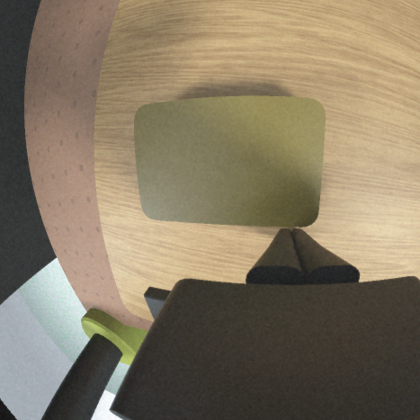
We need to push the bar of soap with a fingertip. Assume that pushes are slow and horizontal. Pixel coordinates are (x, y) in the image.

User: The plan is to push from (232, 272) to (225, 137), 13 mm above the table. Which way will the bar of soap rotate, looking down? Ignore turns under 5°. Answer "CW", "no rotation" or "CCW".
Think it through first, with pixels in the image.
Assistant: In the image, it goes mostly up.
The center of mass is at (226, 159).
The push's line passes through the center of mass.
Pushing up, through the center of mass, slides it with almost no turn.
Answer: no rotation
